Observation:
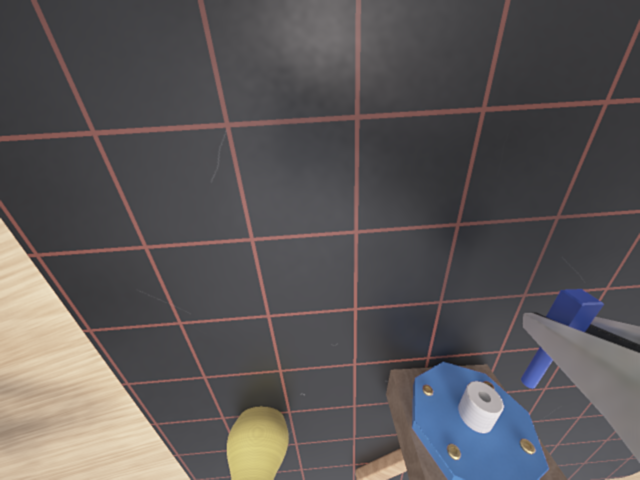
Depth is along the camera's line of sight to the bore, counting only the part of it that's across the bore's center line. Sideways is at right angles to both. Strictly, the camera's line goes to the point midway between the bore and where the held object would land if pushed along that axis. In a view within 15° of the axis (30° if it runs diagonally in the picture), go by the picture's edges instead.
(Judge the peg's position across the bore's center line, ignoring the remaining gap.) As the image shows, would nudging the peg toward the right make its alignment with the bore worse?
Yes

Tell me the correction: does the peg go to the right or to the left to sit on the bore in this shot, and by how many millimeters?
To the left, 10 millimeters
